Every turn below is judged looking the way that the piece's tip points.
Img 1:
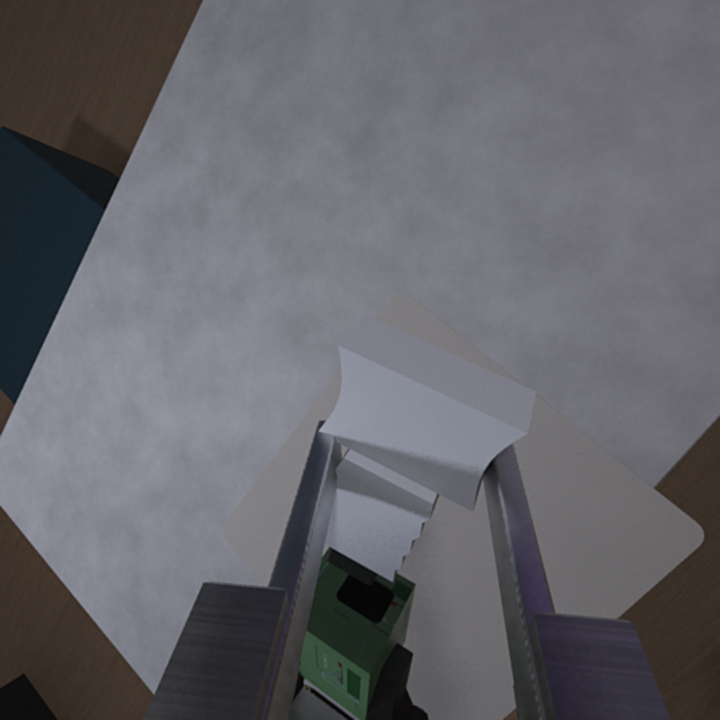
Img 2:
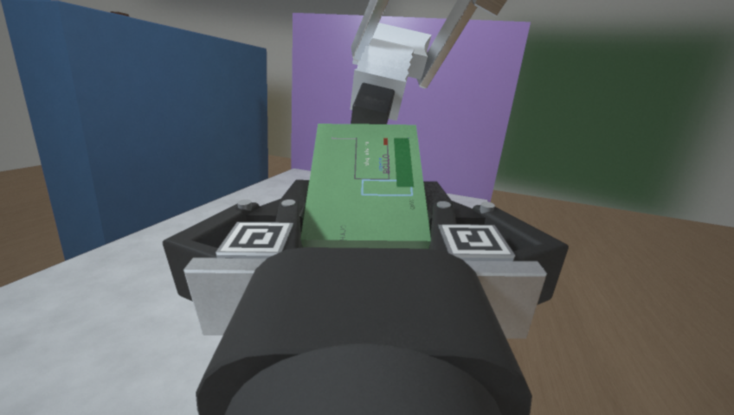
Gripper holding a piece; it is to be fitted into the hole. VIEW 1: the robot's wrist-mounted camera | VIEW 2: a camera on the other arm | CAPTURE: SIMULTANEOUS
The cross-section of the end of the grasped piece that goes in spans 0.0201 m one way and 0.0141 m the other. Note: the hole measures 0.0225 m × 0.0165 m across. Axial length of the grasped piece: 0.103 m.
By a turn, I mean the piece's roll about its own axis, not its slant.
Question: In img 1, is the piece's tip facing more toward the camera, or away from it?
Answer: Away
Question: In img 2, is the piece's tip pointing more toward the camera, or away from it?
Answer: Toward
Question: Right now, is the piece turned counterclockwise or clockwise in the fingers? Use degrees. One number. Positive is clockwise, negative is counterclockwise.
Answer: 18
